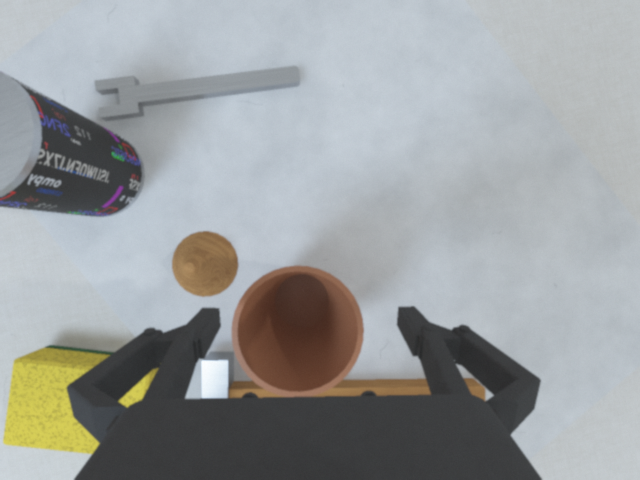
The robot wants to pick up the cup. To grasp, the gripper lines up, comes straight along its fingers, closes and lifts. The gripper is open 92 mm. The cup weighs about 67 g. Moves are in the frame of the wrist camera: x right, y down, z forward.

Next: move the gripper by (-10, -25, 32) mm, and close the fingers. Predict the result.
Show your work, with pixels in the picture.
Open fingertips: (220, 264) and (368, 264)
Their height above the table: 82 mm
Way in: clear.
The fingers overlap it by 15 mm from their tips.
They meet a corner or a slope.
That's too steep for friction to hold.
Answer: It slips out as the fingers close.

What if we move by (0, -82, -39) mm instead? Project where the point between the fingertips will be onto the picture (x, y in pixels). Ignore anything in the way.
(306, 134)

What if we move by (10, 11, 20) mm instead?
(327, 327)
